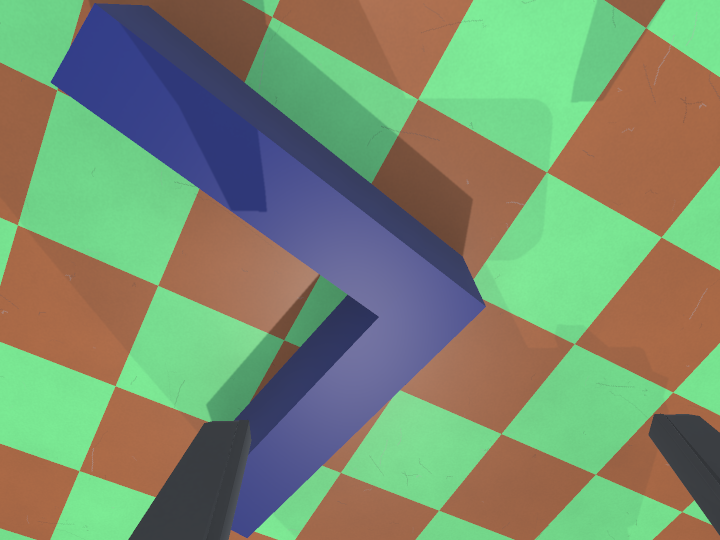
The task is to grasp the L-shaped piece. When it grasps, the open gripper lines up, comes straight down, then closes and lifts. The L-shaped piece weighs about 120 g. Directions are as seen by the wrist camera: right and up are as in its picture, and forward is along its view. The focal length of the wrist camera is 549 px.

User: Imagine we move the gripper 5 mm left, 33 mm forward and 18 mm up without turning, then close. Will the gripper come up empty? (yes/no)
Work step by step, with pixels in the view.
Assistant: Open fingertips: [255, 318] and [558, 314]
Their height above the table: 43 mm
Way in: clear.
Between the pads: nothing. They close 9 mm short of it.
Answer: yes

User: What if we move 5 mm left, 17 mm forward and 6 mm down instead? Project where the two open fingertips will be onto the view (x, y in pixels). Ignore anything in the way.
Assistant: [245, 432] and [587, 427]

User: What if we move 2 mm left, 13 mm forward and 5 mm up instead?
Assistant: [252, 388] and [608, 383]
